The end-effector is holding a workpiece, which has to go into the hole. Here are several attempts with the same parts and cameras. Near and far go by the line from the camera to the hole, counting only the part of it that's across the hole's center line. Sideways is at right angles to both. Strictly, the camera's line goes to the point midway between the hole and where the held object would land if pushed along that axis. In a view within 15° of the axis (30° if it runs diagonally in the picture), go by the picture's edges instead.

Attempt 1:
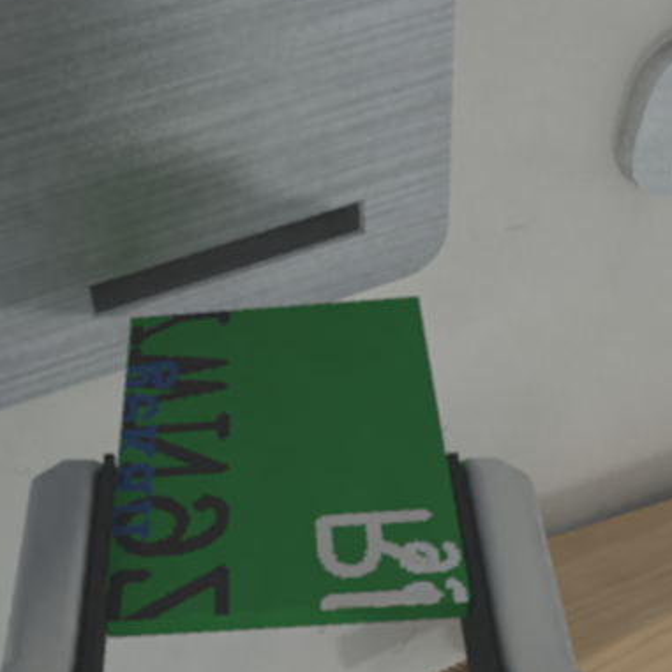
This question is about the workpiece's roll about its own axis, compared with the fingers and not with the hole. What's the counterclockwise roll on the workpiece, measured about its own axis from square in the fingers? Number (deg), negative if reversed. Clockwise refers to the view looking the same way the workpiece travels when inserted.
5
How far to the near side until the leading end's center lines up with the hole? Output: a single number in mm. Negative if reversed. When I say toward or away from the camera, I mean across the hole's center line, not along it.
2.4
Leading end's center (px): [274, 315]
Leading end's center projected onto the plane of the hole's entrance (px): [245, 274]
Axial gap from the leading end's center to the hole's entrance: 6.5 mm

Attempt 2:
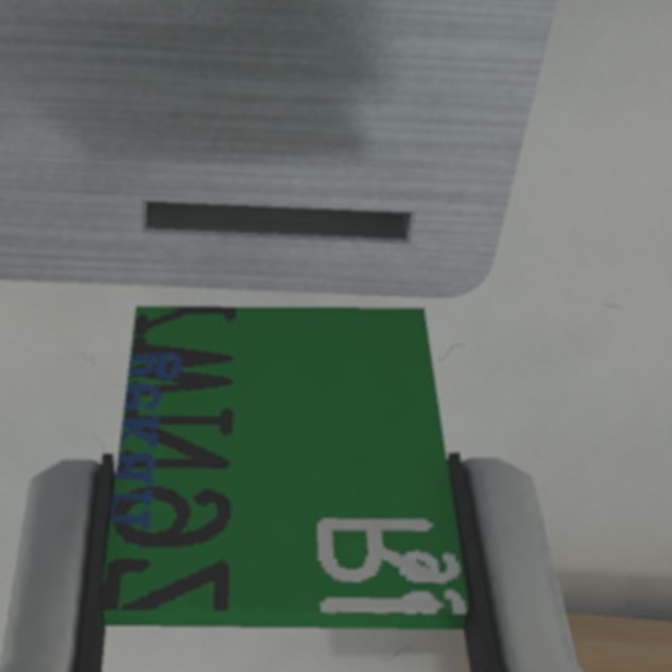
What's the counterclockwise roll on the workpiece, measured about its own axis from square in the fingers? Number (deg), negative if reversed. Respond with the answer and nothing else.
0
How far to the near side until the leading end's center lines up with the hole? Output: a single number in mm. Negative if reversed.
-1.9
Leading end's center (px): [279, 315]
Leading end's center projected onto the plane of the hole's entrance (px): [274, 206]
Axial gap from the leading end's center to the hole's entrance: 16.3 mm

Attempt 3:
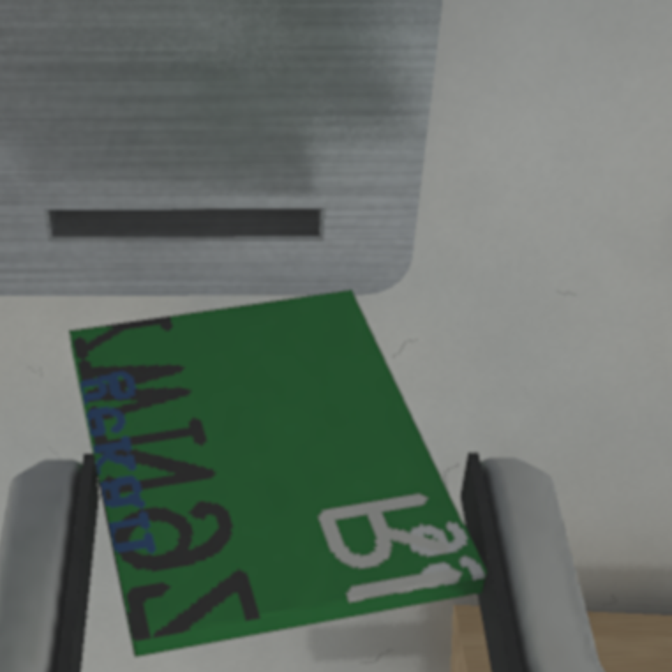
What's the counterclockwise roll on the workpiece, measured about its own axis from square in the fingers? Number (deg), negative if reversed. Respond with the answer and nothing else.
0
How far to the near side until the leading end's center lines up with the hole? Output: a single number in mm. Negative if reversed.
-0.5
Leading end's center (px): [212, 317]
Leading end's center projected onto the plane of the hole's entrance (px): [214, 222]
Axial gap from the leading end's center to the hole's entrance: 14.0 mm

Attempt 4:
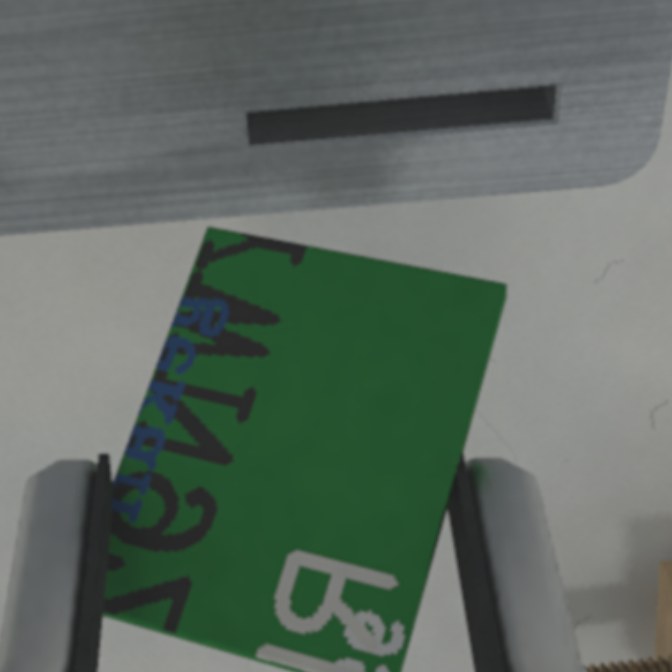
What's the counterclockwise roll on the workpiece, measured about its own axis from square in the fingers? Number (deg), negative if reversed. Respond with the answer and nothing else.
10
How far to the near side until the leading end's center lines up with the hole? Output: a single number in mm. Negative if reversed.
4.8
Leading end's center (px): [354, 259]
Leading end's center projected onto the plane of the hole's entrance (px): [344, 180]
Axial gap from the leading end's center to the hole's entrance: 11.5 mm

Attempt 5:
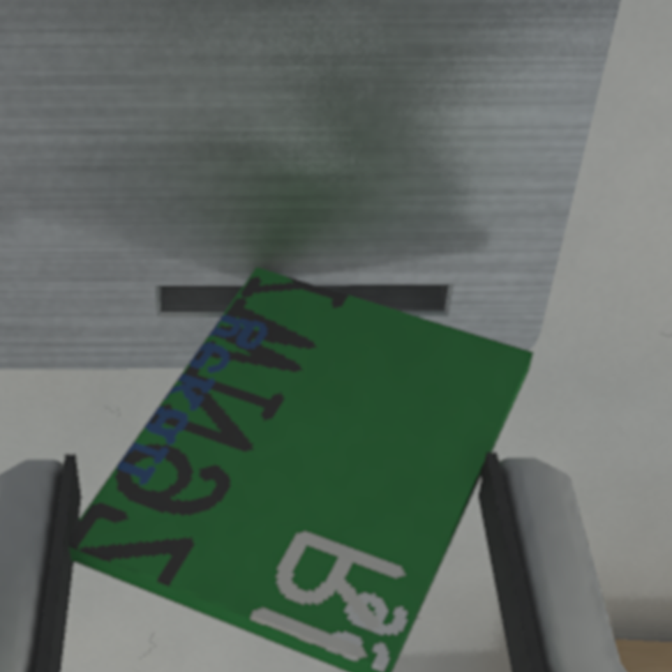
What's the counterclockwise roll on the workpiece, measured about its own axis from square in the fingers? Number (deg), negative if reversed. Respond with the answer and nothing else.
0
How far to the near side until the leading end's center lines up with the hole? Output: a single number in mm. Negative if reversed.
-2.0
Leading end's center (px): [390, 315]
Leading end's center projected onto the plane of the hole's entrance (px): [384, 274]
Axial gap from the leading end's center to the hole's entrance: 5.3 mm

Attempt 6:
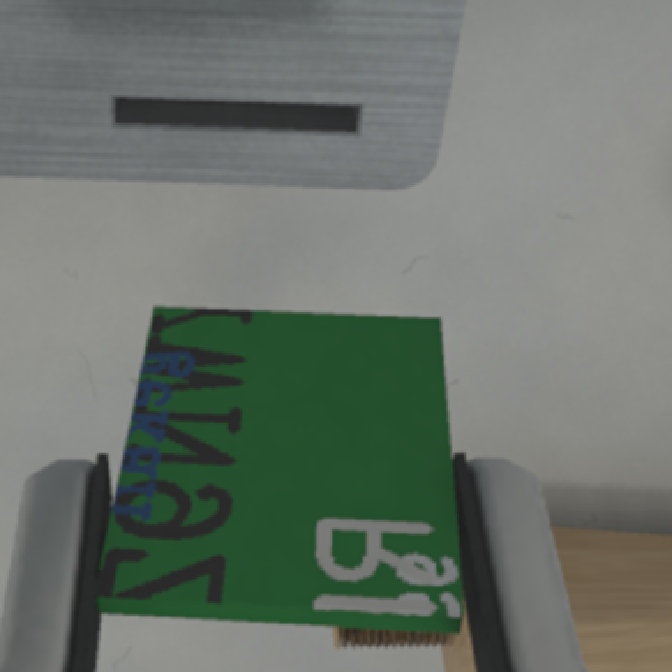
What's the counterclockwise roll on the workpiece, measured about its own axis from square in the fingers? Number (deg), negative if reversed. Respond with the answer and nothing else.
0
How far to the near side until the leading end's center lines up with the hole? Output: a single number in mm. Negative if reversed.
1.4
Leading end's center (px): [296, 320]
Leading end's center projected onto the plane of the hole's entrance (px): [284, 126]
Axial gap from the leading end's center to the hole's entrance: 31.5 mm

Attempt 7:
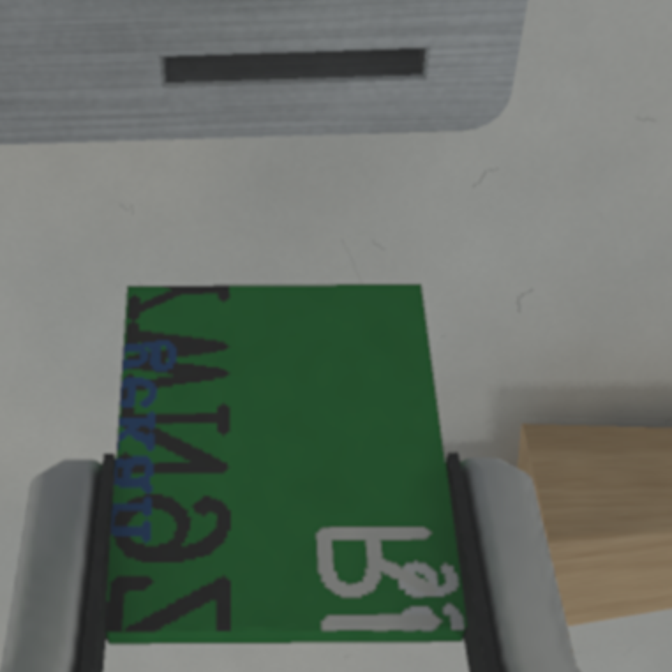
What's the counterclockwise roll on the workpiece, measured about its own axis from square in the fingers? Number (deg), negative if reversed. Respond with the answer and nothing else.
0
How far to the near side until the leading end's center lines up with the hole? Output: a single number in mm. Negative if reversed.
0.9
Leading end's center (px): [273, 292]
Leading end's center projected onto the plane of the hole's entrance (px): [266, 77]
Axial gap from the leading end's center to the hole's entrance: 28.7 mm

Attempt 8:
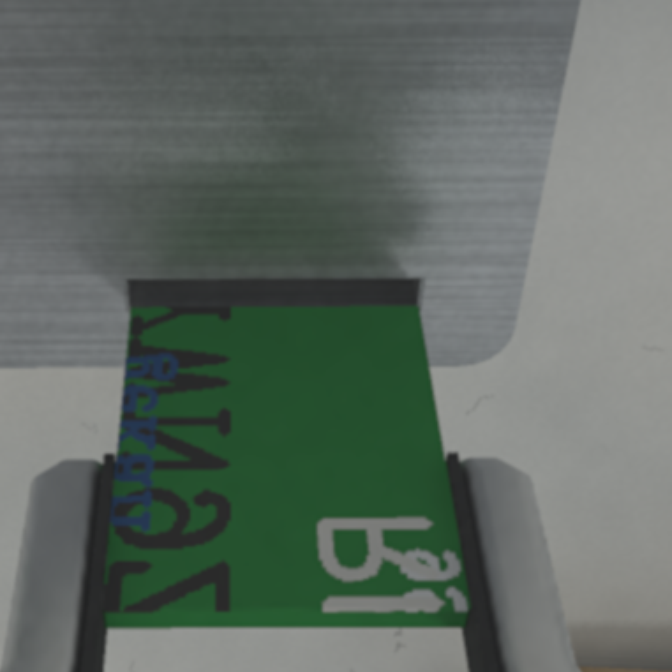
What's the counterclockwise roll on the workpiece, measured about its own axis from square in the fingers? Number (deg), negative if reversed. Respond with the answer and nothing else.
0
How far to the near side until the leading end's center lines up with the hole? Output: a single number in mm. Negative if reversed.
0.0
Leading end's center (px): [274, 315]
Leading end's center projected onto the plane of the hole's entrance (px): [273, 295]
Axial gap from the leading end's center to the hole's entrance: 2.7 mm
